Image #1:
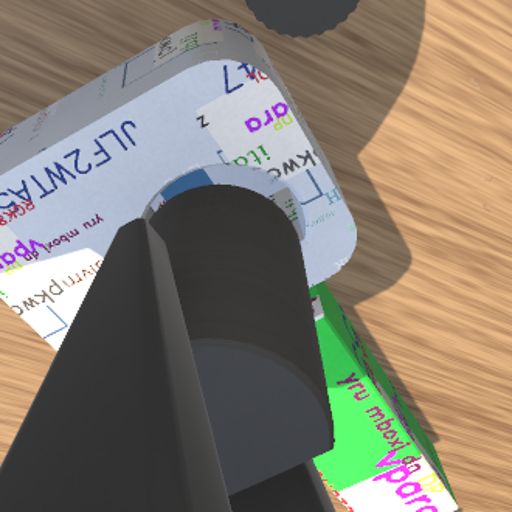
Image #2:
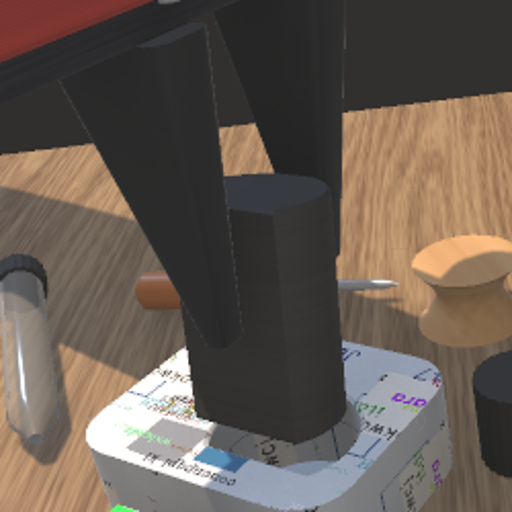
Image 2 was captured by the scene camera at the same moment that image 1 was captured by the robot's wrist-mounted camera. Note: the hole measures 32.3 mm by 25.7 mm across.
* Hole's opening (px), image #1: [225, 238]
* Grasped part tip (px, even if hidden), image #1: [220, 257]
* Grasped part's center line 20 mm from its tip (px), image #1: [216, 318]
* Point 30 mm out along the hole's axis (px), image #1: [239, 352]
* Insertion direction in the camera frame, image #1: [-0.11, -0.50, 0.86]
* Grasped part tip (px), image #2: [271, 414]
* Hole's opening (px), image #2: [284, 430]
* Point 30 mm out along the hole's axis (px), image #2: [254, 307]
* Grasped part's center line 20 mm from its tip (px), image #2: [262, 325]
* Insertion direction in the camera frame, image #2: [0.11, 0.85, 0.51]
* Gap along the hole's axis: 4.1 mm
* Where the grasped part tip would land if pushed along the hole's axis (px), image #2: [275, 430]
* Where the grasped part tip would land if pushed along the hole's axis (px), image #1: [218, 244]
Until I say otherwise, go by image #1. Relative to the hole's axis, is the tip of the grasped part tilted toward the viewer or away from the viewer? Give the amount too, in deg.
9° away
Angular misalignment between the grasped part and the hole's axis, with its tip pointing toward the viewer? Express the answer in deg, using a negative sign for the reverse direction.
-9
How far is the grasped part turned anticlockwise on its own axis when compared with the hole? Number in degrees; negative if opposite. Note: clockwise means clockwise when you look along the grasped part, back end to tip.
1
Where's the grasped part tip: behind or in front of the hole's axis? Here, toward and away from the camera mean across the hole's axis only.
Behind
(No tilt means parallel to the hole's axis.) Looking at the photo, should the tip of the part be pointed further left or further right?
It should be pointed further left.
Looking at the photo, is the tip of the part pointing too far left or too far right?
It's pointing too far right.
